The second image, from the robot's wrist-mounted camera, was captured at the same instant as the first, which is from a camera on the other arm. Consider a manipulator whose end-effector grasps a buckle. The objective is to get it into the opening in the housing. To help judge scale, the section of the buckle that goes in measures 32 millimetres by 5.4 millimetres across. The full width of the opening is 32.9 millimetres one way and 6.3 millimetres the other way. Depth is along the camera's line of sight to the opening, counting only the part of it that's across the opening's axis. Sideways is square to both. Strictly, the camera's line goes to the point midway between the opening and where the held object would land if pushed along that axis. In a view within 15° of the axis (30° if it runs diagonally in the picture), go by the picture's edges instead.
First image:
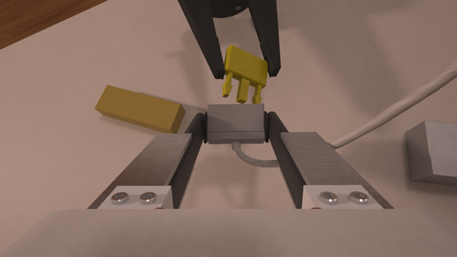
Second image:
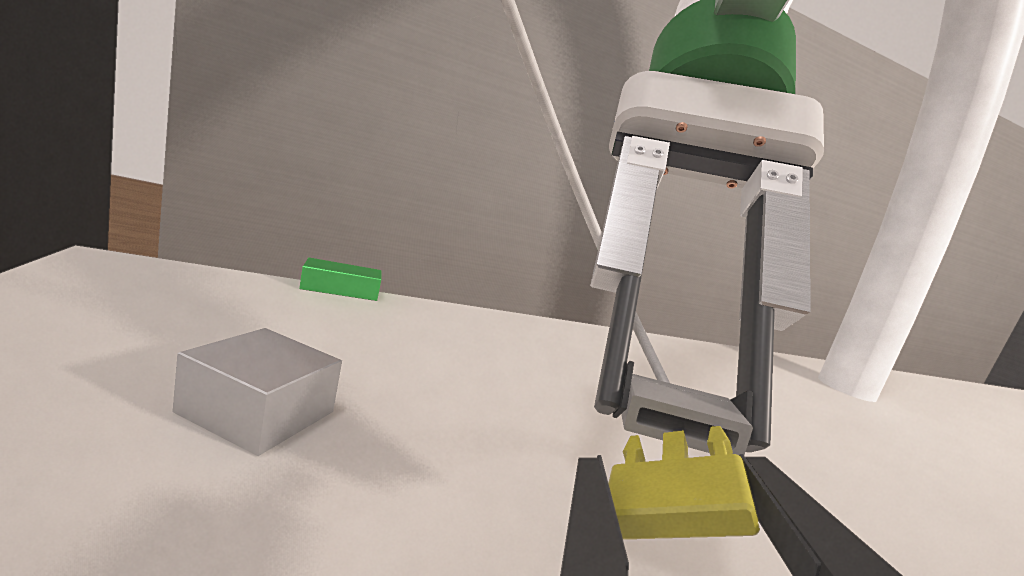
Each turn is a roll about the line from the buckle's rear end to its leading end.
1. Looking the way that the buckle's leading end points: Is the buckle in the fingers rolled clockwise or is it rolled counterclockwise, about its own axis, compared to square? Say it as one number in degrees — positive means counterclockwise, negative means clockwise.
16
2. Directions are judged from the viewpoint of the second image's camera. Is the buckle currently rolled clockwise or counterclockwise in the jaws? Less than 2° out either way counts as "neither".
counterclockwise
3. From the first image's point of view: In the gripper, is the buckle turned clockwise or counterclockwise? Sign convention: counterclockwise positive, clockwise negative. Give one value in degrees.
-16
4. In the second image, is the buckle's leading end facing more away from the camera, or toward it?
away
